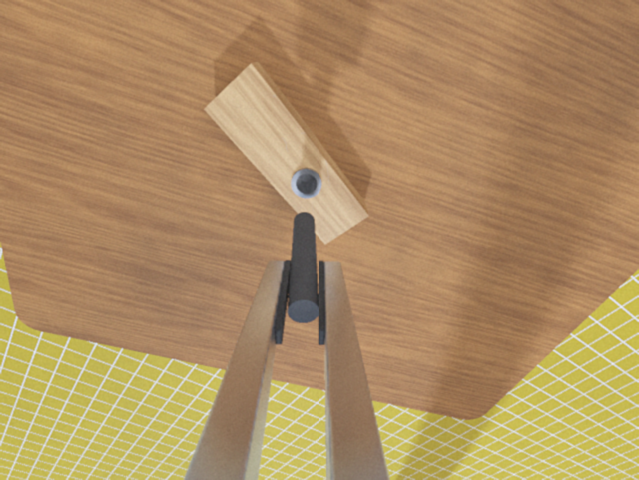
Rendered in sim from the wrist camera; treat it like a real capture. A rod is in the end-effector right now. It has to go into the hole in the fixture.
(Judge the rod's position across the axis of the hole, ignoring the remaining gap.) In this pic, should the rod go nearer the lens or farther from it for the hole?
Nearer
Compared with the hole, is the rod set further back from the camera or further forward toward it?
Further back
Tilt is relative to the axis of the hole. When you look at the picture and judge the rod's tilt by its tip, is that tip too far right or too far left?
The tip is too far left.
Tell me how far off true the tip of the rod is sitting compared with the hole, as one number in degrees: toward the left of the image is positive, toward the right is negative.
2°
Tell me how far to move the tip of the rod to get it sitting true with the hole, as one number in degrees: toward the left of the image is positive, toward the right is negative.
-2°
